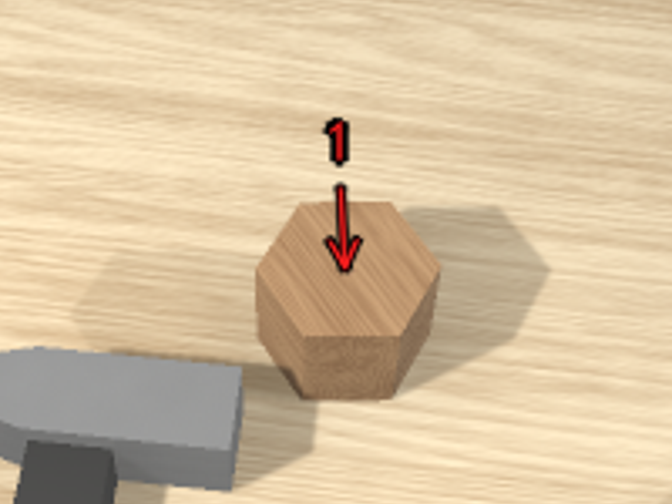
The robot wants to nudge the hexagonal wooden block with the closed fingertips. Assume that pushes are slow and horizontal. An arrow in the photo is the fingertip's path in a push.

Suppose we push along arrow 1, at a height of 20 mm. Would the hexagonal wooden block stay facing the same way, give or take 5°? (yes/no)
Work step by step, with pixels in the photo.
The push goes from [340, 188] to [345, 267].
In the photo, it goes mostly down.
The center of mass is at [346, 302].
The push's line passes through the center of mass.
Pushing down, through the center of mass, slides it with almost no turn.
Answer: yes
